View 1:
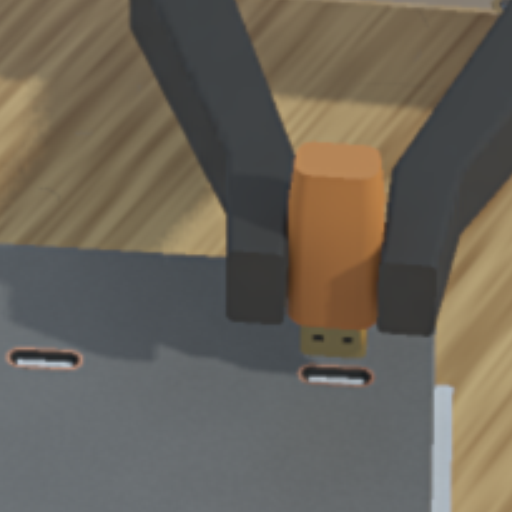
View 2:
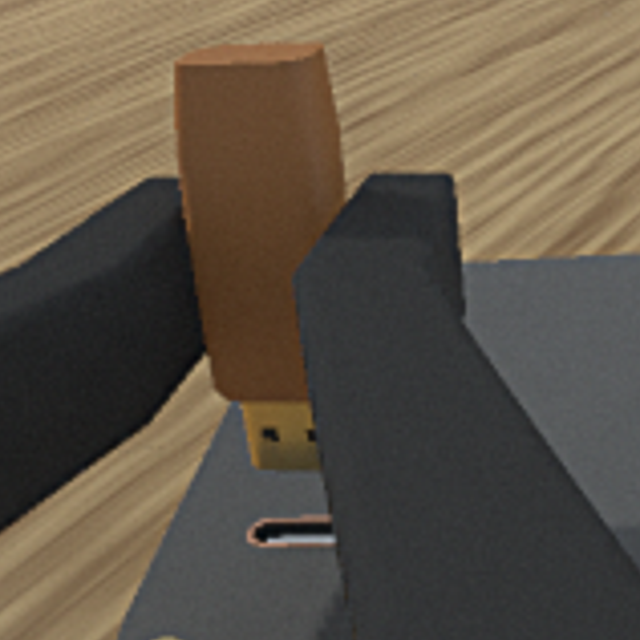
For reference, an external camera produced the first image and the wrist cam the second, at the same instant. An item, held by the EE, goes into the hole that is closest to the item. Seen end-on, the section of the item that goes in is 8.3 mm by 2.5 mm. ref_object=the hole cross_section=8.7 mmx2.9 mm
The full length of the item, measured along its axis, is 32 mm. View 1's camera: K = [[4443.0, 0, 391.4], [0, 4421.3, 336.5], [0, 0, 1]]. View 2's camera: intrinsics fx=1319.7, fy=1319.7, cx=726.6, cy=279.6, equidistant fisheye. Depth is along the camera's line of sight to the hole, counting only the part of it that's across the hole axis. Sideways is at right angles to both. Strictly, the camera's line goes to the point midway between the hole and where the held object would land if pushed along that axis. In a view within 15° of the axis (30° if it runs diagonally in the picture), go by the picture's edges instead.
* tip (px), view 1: (333, 351)
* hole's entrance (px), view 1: (336, 375)
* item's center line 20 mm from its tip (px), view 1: (336, 232)
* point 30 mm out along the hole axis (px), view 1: (348, 190)
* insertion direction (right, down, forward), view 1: [-0.06, 0.74, 0.67]
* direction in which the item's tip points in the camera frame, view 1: [-0.03, 0.72, 0.70]
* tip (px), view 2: (303, 465)
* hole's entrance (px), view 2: (305, 531)
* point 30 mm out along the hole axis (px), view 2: (230, 165)
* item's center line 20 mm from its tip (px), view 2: (267, 216)
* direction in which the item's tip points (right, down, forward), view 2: [0.00, 0.92, 0.38]
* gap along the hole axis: 5.3 mm
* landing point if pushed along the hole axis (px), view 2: (316, 521)
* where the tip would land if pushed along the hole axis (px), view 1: (331, 382)
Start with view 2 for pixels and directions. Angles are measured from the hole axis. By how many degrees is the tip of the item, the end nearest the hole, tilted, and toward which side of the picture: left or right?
2° to the left
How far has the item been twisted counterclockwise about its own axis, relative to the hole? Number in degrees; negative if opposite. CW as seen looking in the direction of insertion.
-3
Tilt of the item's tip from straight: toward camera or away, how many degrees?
Toward, 2°
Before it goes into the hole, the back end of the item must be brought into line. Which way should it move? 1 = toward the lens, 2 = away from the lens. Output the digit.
1
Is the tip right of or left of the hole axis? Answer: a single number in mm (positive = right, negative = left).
1.0
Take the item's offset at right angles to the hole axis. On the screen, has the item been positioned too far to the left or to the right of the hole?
It has been positioned too far to the right.
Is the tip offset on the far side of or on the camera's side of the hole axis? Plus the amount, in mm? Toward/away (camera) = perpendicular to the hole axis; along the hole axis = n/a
1.1 mm to the far side
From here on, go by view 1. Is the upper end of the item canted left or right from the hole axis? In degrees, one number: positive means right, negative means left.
-2
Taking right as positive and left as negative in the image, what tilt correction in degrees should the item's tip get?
-2°
